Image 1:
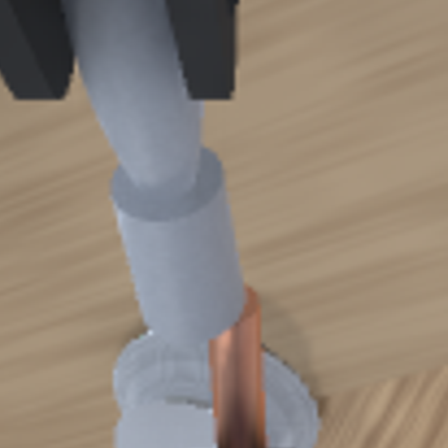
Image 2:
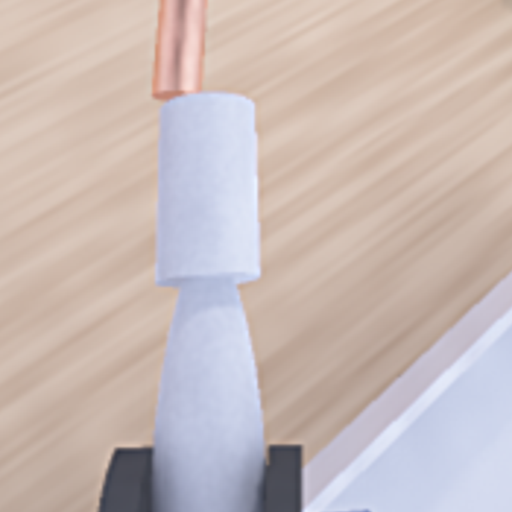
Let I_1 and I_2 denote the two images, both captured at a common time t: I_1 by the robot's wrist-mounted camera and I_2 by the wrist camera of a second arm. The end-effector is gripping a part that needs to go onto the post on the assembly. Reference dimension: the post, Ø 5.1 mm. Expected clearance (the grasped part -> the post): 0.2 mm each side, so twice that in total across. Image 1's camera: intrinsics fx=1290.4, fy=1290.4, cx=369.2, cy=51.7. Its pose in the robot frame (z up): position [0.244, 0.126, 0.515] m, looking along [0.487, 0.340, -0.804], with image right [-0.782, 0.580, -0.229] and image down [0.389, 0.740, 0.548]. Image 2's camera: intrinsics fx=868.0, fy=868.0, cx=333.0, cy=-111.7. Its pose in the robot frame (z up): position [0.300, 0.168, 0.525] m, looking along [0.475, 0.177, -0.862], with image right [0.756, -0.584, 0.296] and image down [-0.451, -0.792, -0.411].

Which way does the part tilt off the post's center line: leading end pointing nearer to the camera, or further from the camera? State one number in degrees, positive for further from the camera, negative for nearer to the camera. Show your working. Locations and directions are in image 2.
If it were straight, the part would be seen about 78° from end-on
It's seen about 73° from end-on
Its rear end leans 78 - 73 = 5° nearer to the camera, so its leading end points further from the camera
So: 5
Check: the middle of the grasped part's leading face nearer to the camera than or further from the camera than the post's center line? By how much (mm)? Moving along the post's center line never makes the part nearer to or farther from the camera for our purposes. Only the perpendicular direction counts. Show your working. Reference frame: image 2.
Image 2: leading end at (207, 106), post at (176, 96)
Image 1: leading end at (194, 304), post at (232, 302)
Let g be the gap along the axis, d the offset away from image 2's camera, and s the offset to the right in image 2
s ≈ 3.1 mm
In image 2 it looks 0.8 mm out along the axis: 0.98 g + 0.22 d = 0.8
In image 1 it looks 0.2 mm out along the axis: 0.69 g + 0.7 d + 0.16 s = 0.2
Solving: g = 1.2 mm, d = -1.6 mm
So: 1.6 mm nearer
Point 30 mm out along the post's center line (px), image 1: (214, 35)
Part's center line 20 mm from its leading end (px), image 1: (159, 145)
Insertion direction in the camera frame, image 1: [-0.01, 0.82, 0.58]
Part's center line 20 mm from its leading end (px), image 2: (208, 327)
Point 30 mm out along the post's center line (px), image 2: (150, 442)
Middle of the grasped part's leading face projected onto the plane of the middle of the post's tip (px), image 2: (207, 93)
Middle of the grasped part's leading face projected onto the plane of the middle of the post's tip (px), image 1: (195, 313)
